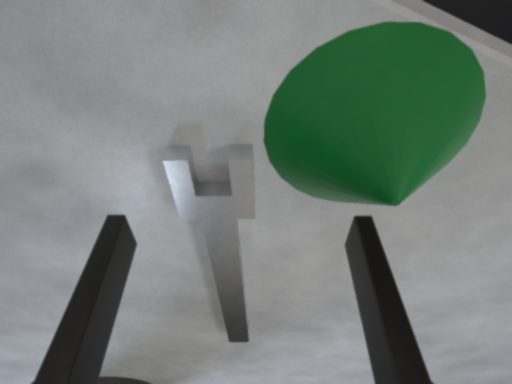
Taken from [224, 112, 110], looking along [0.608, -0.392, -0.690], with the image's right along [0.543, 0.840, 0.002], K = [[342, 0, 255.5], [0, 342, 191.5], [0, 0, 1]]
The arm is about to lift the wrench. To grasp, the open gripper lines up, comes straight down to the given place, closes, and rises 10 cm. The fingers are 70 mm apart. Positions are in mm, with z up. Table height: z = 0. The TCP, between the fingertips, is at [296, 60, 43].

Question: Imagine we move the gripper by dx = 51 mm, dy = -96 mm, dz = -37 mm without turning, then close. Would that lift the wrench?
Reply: No
